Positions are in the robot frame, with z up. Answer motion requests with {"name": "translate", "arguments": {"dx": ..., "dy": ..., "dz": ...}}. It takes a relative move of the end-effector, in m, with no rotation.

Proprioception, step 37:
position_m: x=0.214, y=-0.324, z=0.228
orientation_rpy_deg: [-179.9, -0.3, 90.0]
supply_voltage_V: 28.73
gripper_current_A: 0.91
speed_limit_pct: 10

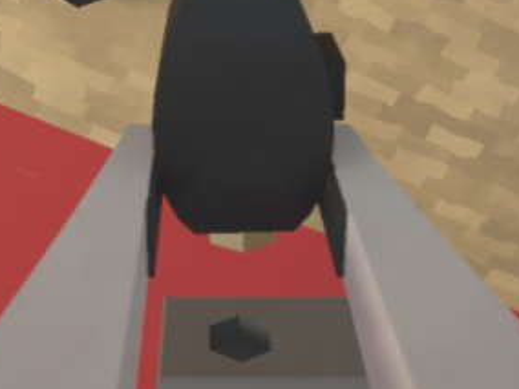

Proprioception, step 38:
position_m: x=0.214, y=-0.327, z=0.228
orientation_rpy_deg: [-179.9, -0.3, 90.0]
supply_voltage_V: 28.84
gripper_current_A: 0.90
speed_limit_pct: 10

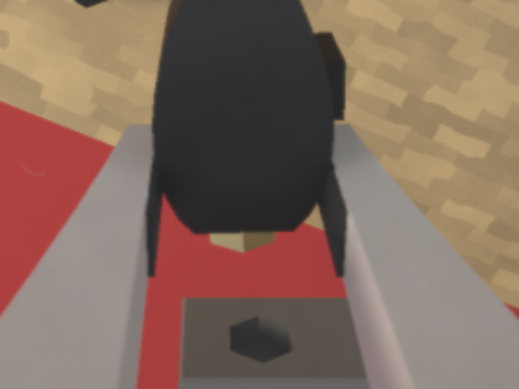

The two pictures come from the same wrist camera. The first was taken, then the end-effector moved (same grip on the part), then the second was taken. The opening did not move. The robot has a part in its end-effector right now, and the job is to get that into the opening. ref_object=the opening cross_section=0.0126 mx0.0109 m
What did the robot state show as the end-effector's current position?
x=0.214, y=-0.327, z=0.228
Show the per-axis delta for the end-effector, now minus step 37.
x=0.000, y=-0.003, z=0.000
